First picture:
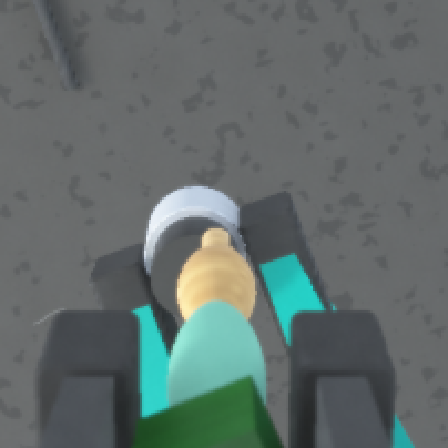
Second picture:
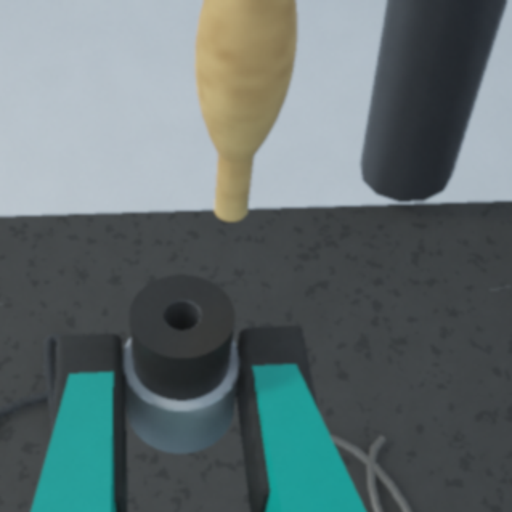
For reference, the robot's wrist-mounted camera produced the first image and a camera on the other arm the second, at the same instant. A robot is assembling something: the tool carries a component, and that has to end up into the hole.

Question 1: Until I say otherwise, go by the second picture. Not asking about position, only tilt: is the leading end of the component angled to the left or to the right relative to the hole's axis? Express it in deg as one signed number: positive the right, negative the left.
0
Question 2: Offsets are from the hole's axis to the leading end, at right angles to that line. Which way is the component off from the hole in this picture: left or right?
right
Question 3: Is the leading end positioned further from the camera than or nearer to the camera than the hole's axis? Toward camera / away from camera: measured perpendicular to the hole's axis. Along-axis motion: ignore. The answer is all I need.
Further
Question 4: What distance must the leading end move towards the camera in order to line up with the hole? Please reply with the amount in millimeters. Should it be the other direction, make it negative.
+8.7
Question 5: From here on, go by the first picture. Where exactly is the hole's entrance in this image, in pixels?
(195, 278)
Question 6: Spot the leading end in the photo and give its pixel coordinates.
(216, 241)
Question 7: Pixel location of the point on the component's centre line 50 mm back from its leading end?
(216, 376)
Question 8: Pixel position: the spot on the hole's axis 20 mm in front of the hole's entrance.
(193, 323)
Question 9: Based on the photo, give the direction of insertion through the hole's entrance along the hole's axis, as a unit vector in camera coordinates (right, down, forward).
[0.00, -0.26, 0.97]
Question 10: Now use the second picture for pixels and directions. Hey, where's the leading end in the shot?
(230, 210)
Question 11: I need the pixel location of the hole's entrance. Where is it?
(182, 314)
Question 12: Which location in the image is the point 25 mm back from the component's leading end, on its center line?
(247, 25)
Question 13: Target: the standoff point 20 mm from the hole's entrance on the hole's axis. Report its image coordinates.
(184, 204)
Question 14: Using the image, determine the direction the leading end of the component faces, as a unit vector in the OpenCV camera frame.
[0.01, 0.55, 0.84]
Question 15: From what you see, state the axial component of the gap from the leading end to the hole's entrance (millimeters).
11.2 mm
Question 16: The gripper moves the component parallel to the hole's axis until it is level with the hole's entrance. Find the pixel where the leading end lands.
(225, 268)
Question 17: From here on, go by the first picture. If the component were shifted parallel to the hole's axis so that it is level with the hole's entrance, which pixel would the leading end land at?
(216, 219)
